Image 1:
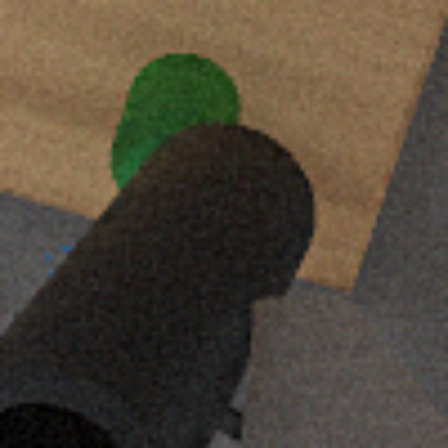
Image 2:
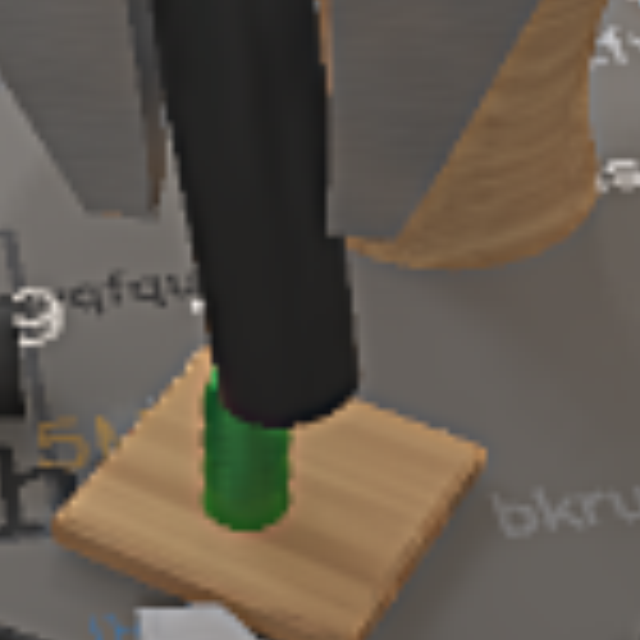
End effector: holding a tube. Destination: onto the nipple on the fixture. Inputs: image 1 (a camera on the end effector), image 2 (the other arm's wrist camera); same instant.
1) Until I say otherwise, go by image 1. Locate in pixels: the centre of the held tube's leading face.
x=225, y=209
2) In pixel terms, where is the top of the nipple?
x=166, y=181
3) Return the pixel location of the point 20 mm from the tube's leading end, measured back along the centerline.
x=162, y=305
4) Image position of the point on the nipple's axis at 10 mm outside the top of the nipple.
x=155, y=231
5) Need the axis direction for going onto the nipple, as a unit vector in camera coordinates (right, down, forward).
[-0.08, -0.40, 0.91]
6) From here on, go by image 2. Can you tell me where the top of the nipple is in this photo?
x=247, y=375
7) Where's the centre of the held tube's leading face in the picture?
x=288, y=384
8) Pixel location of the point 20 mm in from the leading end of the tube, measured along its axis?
x=262, y=210
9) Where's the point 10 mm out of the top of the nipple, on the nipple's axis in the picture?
x=248, y=297
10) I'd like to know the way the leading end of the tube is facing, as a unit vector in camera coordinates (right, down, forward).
[0.19, 0.70, 0.69]
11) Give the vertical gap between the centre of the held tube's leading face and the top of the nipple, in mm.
1
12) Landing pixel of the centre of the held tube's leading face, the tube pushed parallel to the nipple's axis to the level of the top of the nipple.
x=288, y=393
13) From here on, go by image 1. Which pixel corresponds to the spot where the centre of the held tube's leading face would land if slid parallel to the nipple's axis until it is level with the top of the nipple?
x=226, y=203
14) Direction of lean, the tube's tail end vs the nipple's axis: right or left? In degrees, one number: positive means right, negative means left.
-9
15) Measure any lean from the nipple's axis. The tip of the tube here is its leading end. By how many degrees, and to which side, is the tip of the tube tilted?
9° to the right
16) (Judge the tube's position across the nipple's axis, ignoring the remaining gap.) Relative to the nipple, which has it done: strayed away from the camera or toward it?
away
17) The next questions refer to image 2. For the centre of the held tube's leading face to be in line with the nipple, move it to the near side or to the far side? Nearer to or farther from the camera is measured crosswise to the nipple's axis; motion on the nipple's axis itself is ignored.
far side
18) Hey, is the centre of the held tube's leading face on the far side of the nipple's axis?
no
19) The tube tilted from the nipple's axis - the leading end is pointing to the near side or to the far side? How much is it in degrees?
4° to the near side
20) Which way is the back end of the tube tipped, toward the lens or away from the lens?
Away from the lens
